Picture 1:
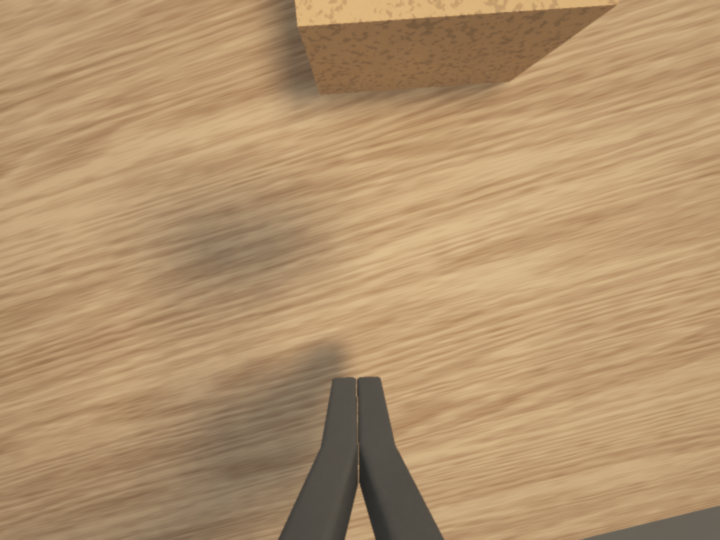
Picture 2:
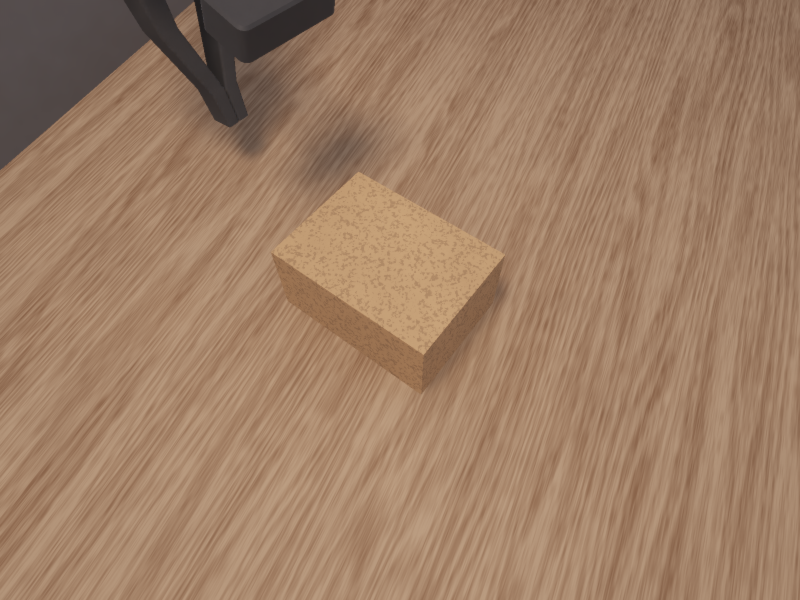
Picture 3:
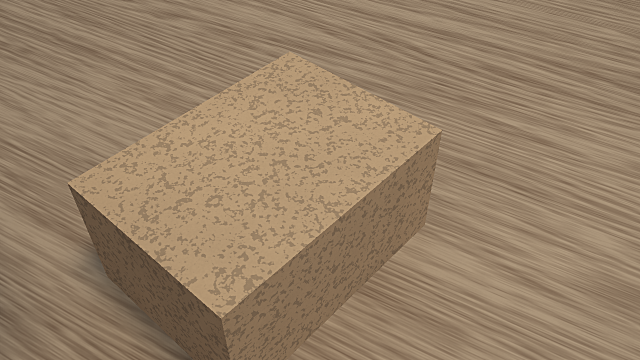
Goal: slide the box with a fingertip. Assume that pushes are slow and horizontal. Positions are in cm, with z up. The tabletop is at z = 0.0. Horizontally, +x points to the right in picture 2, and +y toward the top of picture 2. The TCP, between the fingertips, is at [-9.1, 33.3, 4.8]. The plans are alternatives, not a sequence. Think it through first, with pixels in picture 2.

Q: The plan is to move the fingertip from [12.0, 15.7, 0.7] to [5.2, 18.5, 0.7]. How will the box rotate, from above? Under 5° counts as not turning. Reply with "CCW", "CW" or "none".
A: Center of mass: [388, 279]
Path: [527, 347] to [422, 310]
Looking along the push, its line passes 0.2 cm left of the center of mass.
That leaves almost no lever to turn it.
Answer: none

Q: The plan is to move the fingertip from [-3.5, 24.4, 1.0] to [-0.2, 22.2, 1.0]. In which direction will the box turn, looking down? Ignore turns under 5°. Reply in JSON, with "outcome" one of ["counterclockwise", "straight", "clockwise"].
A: Center of mass: [388, 279]
Path: [301, 240] to [345, 264]
Looking along the push, its line passes 0.4 cm left of the center of mass.
That leaves almost no lever to turn it.
Answer: {"outcome": "straight"}

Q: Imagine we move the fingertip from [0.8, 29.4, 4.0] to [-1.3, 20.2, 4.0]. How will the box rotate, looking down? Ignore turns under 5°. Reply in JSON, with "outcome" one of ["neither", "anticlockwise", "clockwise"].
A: Center of mass: [388, 279]
Path: [360, 161] to [321, 264]
Looking along the push, its line passes 4.3 cm right of the center of mass.
Pushing on the right turns it counterclockwise.
Answer: {"outcome": "anticlockwise"}
